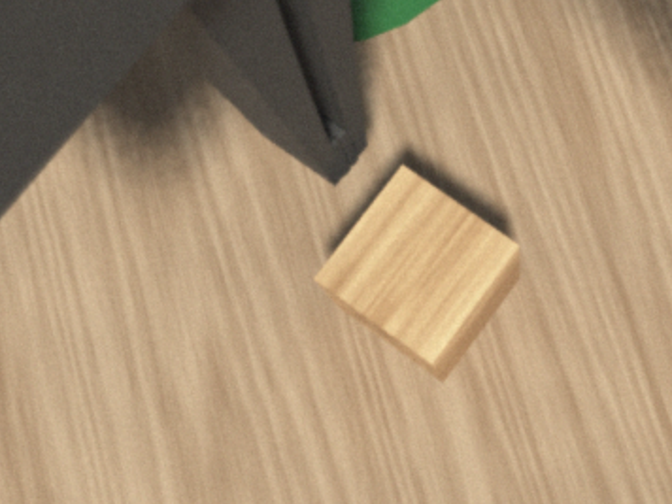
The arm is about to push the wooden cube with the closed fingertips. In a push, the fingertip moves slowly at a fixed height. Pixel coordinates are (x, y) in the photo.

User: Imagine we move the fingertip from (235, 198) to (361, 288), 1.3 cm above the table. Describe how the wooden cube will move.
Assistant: It slides, and turns counterclockwise by about 15° (seen from above).
